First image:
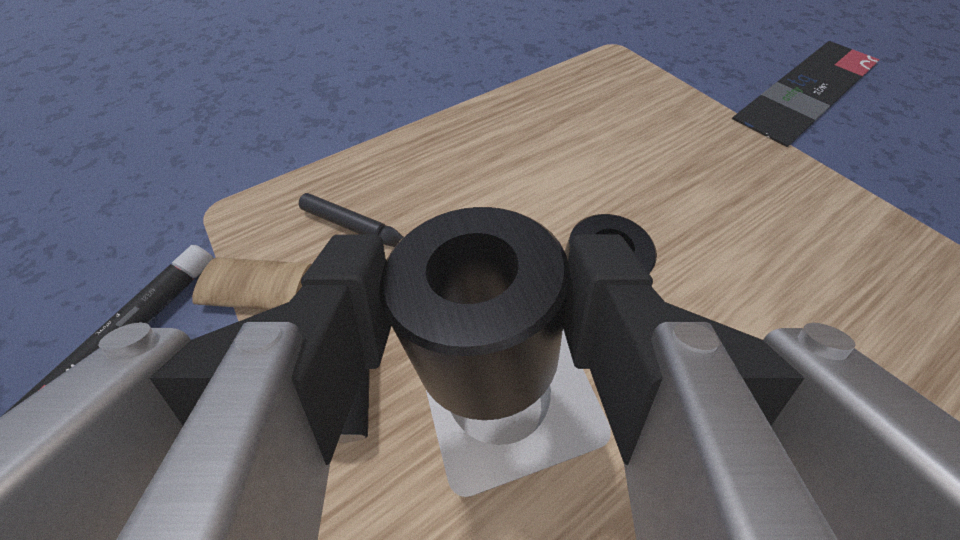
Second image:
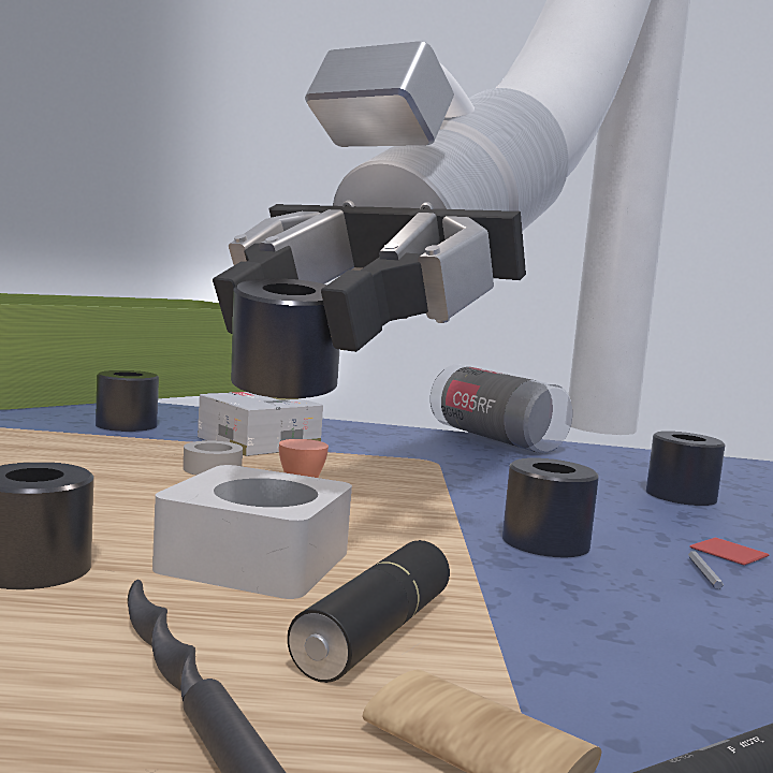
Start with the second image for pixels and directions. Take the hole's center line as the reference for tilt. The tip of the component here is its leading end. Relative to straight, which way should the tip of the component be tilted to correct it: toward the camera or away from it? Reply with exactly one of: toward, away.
toward

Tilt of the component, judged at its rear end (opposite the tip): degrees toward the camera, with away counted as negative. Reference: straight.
10°

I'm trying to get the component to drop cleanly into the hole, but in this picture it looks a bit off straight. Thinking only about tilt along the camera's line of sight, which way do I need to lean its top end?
Away from the camera

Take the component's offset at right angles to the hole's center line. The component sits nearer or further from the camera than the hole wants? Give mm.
Nearer, 3 mm.

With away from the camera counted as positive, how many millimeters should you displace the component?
3 mm

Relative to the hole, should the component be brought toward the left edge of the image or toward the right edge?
It should be brought toward the left edge.
